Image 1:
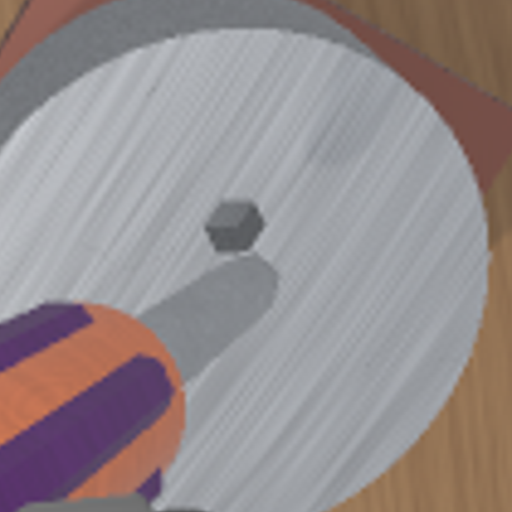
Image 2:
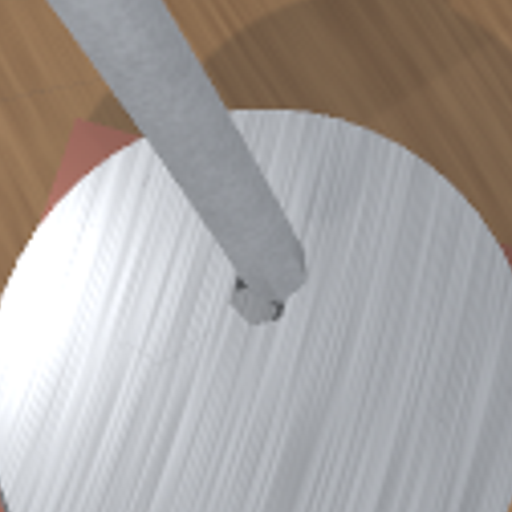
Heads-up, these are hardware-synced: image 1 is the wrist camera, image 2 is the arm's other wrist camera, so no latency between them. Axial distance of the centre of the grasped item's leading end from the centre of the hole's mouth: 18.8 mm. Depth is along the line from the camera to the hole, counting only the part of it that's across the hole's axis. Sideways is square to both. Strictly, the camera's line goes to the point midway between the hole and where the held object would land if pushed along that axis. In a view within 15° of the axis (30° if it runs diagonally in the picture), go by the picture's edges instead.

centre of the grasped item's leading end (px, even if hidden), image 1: x=249, y=284
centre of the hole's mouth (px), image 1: x=234, y=226
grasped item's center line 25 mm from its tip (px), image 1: x=213, y=311
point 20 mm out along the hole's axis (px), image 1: x=258, y=274
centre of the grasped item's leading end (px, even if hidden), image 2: x=278, y=274
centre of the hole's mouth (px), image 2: x=259, y=295
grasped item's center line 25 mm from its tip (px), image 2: x=230, y=194
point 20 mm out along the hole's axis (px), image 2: x=283, y=257
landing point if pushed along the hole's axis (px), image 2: x=256, y=308
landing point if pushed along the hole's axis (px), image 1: x=227, y=238

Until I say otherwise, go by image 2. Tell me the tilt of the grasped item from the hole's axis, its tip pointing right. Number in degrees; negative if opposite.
+22

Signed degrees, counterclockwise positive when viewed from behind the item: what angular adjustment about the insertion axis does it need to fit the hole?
-23

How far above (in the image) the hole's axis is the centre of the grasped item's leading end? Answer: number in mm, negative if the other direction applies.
-1.9

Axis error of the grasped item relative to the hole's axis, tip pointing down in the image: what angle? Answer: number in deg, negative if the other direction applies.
+11

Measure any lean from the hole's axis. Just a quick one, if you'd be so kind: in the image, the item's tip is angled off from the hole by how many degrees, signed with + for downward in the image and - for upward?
+11°

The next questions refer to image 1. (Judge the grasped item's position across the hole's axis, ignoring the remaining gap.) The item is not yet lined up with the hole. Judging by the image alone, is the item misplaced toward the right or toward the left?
Toward the left

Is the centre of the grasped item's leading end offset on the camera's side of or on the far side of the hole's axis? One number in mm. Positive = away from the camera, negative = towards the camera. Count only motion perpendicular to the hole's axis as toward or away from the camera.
+1.2
